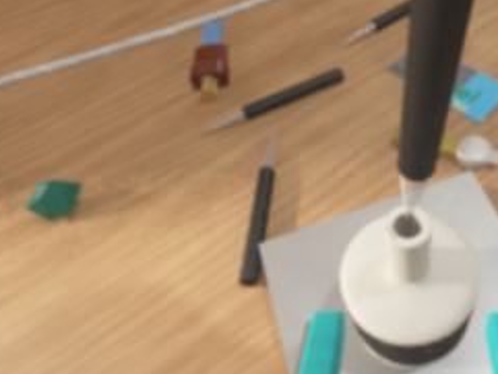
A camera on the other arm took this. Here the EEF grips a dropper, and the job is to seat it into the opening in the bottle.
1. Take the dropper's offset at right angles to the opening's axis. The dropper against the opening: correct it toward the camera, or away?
toward the camera
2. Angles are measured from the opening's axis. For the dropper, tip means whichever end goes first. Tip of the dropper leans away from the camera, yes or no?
Yes
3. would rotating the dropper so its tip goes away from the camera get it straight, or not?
no
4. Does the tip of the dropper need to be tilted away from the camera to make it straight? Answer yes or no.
no
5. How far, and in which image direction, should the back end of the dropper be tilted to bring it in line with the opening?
5° to the left
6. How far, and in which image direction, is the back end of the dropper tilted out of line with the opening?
5° to the right
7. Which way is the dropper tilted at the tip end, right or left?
Left
